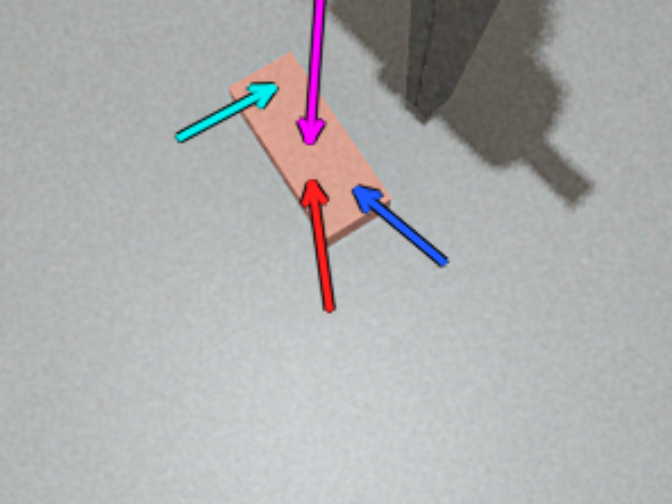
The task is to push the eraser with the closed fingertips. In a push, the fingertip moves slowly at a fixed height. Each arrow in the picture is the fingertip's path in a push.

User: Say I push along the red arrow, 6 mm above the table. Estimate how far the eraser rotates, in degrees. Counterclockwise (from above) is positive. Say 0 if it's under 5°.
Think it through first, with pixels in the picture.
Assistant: The push goes from [329, 308] to [312, 183].
In the picture, it goes mostly up.
The center of mass is at [308, 149].
The push's line passes through the center of mass.
Pushing up, through the center of mass, slides it with almost no turn.
Answer: 0
